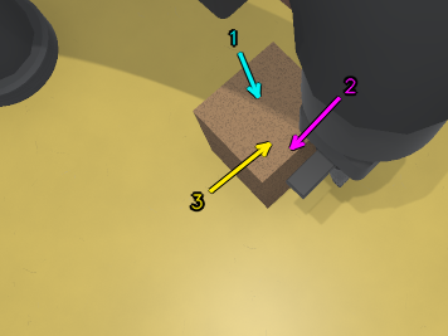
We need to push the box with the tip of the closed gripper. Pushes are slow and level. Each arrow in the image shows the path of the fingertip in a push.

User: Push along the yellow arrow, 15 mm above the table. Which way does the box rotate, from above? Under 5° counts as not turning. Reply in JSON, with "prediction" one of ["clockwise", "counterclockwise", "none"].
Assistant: {"prediction": "none"}
